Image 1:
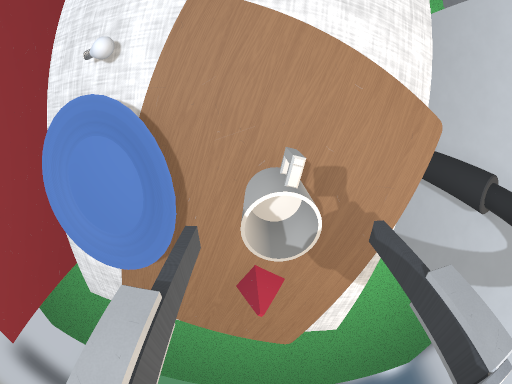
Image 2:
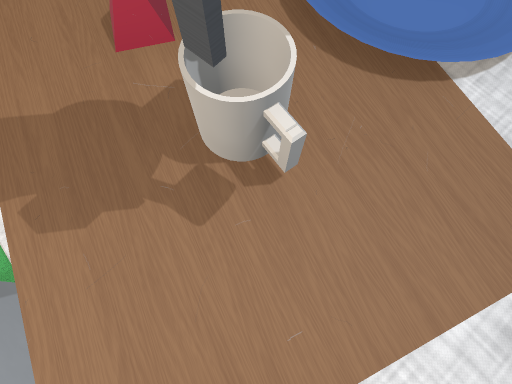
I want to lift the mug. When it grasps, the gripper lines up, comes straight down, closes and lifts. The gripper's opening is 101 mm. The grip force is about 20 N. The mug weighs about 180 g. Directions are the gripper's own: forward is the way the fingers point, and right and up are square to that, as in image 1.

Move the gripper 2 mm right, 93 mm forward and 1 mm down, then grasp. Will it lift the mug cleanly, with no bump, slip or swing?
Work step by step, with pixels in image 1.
Open fingertips: (225, 183) and (327, 182)
Their height above the table: 44 mm
Way in: clear.
The fingers overlap it by 34 mm from their tips.
Width at the pads: 37 mm
Once gripped, the pads press on it head-on.
Weight: about 180 g
Center of mass: (278, 203), 26 mm horizontally from the middle of where it's gripped
The pads can hold that.
Answer: Yes.

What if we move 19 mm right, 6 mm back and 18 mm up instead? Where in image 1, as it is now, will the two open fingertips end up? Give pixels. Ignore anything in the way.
(228, 212) and (406, 206)

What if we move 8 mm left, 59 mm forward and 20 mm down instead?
(210, 217) and (326, 215)
